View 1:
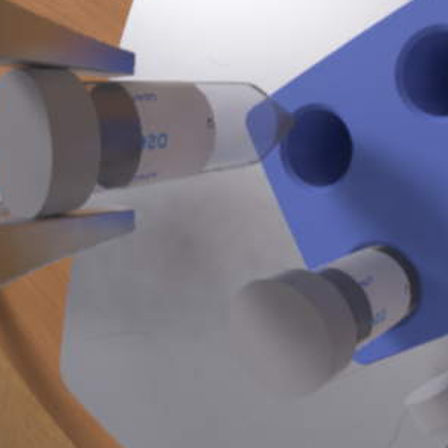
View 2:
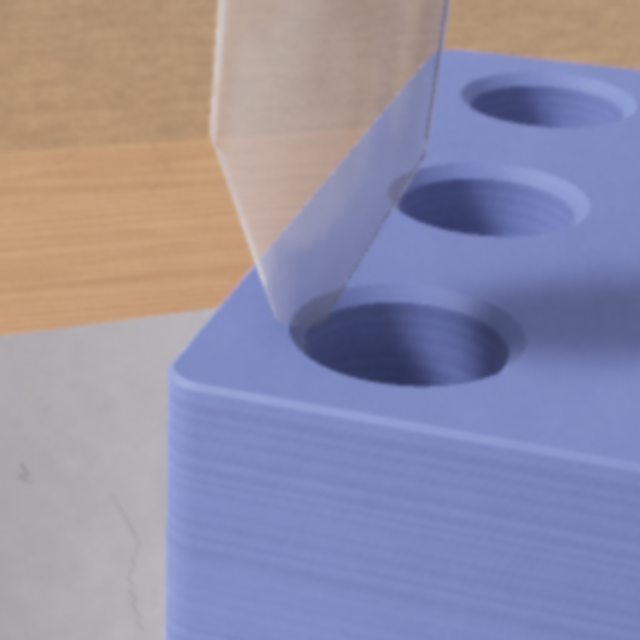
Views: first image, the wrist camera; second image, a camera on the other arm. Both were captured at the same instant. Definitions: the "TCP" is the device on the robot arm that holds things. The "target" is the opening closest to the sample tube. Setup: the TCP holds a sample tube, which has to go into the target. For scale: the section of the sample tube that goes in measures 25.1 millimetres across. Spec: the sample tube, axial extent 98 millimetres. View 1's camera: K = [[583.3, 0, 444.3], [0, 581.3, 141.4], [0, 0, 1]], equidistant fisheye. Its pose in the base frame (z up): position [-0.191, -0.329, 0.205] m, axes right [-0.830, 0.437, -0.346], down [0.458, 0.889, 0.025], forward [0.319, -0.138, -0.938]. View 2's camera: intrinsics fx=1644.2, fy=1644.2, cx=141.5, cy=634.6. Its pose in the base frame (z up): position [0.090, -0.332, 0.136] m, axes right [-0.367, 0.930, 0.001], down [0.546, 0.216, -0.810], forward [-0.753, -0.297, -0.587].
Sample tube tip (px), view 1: (286, 120)
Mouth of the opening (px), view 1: (315, 148)
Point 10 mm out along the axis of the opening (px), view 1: (298, 149)
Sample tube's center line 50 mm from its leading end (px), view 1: (176, 129)
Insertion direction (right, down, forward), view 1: [0.35, -0.03, 0.94]
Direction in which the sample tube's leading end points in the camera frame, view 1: [0.34, -0.08, 0.94]
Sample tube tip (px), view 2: (299, 316)
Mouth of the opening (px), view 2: (406, 332)
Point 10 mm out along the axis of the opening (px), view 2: (414, 256)
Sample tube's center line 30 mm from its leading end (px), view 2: (325, 74)
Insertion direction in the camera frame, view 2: [0.00, 0.81, 0.59]
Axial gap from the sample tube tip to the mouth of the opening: 2.1 mm
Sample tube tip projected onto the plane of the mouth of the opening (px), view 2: (298, 331)
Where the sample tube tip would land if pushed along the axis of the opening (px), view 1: (290, 120)

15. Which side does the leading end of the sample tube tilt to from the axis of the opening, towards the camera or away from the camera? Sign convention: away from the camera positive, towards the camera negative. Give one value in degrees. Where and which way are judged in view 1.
0

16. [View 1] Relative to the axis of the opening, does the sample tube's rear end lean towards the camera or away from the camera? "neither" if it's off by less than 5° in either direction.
neither

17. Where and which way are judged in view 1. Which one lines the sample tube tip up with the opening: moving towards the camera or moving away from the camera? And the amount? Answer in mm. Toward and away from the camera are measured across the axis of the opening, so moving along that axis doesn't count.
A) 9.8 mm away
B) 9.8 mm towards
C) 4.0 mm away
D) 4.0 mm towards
B

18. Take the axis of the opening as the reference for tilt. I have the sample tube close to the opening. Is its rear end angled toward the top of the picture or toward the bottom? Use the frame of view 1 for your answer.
Bottom

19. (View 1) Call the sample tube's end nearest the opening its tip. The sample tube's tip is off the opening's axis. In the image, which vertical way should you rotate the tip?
Down
